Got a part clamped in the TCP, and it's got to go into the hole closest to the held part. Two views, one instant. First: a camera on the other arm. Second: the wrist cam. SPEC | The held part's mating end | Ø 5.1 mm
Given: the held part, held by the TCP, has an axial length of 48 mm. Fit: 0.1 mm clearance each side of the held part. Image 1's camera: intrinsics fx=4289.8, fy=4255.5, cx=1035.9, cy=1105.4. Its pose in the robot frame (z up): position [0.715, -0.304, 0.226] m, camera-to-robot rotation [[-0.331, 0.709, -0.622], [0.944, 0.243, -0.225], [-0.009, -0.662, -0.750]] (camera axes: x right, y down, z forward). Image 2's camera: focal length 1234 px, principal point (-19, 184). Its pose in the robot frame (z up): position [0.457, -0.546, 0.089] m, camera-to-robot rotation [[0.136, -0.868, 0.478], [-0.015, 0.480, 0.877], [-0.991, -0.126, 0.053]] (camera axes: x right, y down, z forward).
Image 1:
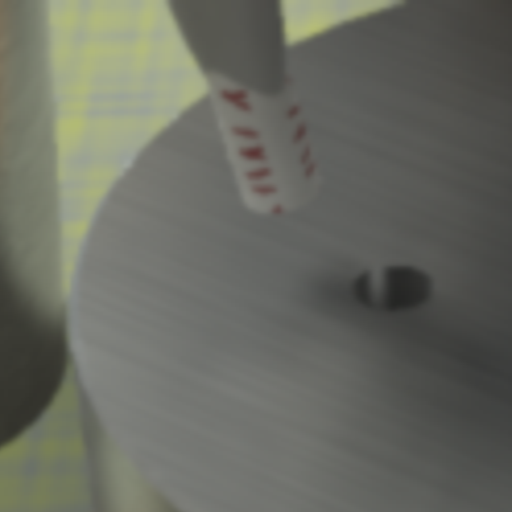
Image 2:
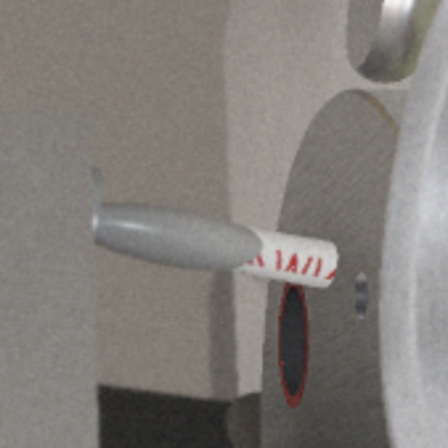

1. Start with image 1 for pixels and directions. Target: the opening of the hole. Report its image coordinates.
(393, 287)

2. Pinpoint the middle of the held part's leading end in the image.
(282, 192)

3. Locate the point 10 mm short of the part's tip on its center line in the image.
(242, 58)

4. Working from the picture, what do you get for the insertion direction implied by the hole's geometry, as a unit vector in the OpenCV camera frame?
[-0.05, 0.72, 0.69]

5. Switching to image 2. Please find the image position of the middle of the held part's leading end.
(328, 265)

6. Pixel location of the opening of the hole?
(361, 295)

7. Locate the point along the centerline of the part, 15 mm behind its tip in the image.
(191, 240)

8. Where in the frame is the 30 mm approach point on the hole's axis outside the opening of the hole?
(92, 287)

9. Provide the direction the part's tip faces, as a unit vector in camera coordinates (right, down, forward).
[0.98, 0.18, 0.07]

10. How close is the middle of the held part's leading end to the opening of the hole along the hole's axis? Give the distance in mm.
5.4 mm

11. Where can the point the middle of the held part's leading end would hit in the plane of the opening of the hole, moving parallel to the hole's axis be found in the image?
(379, 267)

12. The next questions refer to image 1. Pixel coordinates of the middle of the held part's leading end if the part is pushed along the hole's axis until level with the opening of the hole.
(289, 263)

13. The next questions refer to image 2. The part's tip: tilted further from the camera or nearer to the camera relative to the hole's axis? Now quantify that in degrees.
6° further

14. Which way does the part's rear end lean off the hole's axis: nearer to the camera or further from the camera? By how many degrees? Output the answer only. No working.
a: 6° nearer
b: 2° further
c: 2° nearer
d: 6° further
a

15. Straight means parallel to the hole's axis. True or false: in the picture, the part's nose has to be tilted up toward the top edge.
True

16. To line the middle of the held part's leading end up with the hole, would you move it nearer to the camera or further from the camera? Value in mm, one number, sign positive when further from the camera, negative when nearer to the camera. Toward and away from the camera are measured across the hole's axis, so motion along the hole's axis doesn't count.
6.7

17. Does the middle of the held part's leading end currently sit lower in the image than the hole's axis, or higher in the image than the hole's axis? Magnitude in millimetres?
3.2 mm higher

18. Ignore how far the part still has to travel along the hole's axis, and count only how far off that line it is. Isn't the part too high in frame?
Yes

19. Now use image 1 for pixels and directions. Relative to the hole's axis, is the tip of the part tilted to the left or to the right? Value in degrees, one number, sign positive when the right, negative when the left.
10
